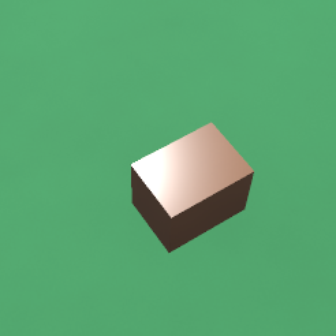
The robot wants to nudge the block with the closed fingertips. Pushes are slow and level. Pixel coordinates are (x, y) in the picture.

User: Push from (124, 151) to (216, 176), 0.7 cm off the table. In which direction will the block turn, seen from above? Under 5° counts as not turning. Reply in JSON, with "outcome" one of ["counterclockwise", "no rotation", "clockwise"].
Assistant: {"outcome": "clockwise"}
